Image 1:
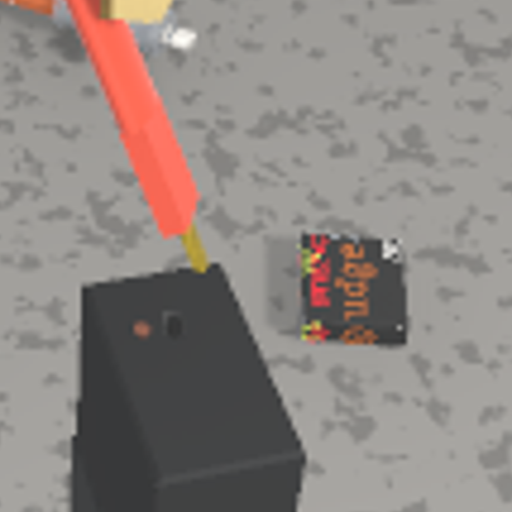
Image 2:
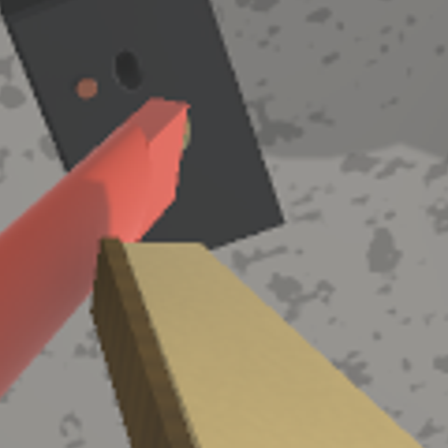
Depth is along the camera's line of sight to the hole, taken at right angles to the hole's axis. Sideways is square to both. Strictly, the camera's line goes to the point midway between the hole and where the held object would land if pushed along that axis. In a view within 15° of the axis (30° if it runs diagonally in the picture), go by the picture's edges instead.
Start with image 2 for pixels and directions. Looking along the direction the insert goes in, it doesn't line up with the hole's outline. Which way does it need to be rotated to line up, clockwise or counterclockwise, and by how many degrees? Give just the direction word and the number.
counterclockwise 25.0
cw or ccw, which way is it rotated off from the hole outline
cw
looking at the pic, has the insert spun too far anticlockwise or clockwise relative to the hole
clockwise
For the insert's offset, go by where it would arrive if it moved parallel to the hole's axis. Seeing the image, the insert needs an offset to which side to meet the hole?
The left
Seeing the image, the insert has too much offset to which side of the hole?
The right
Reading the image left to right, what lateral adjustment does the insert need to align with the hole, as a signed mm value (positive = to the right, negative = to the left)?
-2.2 mm
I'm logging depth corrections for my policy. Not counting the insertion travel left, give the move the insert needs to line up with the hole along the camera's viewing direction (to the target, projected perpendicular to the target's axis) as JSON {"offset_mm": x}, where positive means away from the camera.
{"offset_mm": -1.8}
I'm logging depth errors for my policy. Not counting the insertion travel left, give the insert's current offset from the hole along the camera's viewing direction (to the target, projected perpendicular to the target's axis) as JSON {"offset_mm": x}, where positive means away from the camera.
{"offset_mm": 1.8}
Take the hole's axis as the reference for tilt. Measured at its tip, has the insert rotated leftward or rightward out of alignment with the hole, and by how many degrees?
Rightward, 16.7°
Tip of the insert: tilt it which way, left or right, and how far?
16.7° to the left
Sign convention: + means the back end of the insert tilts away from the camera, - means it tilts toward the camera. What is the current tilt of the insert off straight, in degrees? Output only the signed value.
-23.8
